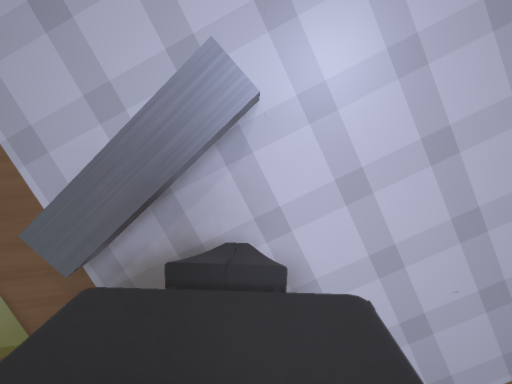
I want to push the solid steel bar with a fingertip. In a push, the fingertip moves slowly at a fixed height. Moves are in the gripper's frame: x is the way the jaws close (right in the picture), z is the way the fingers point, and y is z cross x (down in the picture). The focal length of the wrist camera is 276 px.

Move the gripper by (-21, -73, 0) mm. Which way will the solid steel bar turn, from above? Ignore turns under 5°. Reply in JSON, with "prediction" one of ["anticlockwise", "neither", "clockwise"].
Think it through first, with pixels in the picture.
The push goes from (237, 249) to (196, 110).
In the picture, it goes mostly up.
The center of mass is at (145, 164). Projected to the push's height, it's at (151, 162).
The push's line passes right of the center of mass.
Pushing up, right of the center of mass, turns it counterclockwise.
Answer: {"prediction": "anticlockwise"}

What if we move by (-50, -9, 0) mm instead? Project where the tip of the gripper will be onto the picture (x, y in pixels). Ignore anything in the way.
(145, 231)

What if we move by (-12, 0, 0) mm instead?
(214, 248)

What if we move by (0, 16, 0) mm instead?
(236, 275)

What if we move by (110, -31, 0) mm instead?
(446, 199)
